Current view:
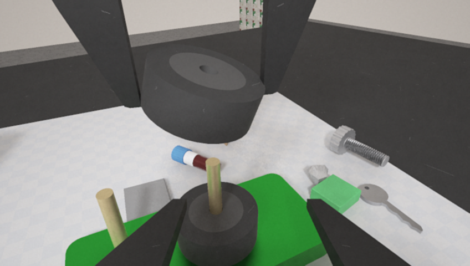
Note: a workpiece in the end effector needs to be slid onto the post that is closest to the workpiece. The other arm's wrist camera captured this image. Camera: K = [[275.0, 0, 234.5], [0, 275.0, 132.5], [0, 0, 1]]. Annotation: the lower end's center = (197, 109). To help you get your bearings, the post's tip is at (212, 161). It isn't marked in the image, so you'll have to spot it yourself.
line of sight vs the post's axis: 53 degrees
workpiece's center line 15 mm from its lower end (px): (205, 81)
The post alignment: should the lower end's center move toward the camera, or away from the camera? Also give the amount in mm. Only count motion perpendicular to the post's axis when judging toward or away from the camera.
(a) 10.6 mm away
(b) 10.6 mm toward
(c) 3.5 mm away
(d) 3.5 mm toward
c
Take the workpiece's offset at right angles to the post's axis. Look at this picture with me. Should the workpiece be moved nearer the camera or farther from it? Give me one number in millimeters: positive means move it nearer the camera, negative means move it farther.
-3.5 mm
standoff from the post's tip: 34.1 mm
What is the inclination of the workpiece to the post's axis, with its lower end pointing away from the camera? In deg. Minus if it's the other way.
6
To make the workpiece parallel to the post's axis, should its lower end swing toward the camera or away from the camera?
toward
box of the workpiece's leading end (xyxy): [140, 82, 249, 145]
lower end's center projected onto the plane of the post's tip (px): (203, 166)
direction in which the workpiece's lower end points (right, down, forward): [-0.30, 0.79, 0.54]
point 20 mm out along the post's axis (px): (210, 130)
